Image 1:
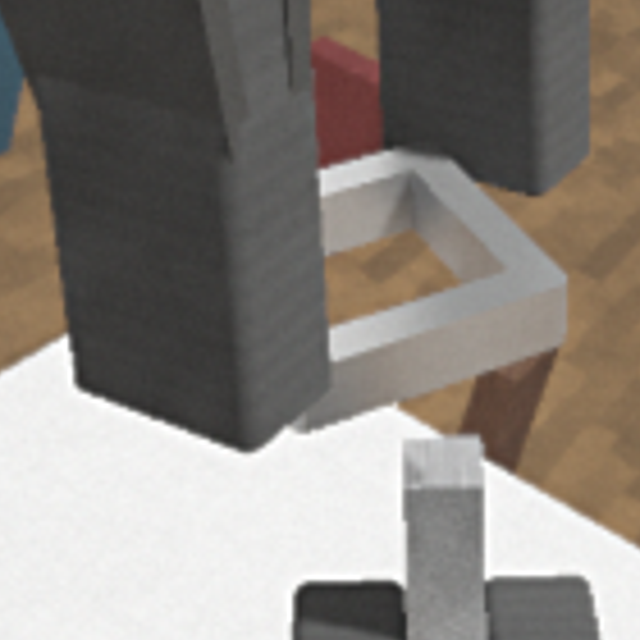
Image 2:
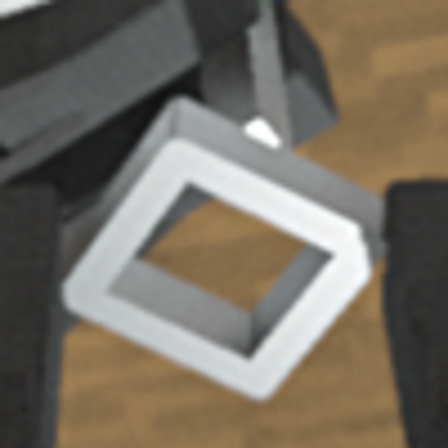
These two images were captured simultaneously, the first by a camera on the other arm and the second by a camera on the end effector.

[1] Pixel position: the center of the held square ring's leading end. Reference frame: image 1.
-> [370, 307]
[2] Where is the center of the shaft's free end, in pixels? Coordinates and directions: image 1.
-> [442, 461]
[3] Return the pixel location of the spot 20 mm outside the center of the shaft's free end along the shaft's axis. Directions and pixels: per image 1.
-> [439, 247]
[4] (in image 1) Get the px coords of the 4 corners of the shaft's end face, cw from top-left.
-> [401, 438], [480, 436], [485, 486], [402, 488]
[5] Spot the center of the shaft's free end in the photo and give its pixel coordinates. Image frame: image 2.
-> [251, 158]
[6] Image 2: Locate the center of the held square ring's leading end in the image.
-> [221, 226]
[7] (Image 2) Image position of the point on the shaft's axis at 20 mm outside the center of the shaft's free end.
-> [265, 295]
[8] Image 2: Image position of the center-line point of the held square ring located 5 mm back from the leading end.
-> [220, 266]
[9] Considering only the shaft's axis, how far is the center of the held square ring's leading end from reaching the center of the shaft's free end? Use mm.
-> 15 mm
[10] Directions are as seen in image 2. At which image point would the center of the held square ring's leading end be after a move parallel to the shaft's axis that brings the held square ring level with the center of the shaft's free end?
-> [214, 126]
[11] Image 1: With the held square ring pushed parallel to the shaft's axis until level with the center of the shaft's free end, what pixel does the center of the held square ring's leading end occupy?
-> [375, 470]
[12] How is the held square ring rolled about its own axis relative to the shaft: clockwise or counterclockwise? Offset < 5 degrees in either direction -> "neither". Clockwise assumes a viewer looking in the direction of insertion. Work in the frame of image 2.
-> Counterclockwise
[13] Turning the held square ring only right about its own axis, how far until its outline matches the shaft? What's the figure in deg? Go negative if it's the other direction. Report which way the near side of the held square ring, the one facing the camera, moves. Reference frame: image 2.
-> 26.1
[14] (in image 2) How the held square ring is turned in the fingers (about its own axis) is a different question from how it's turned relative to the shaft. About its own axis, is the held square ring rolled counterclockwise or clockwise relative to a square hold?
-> Clockwise
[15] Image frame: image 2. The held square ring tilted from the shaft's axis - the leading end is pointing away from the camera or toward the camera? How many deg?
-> 2.8 degrees toward
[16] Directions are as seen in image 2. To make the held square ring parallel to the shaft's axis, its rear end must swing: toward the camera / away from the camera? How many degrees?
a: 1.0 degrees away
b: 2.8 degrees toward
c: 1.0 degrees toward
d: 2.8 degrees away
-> b
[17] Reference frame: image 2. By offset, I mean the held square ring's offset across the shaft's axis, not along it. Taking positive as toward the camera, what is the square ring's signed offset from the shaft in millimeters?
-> +4 mm
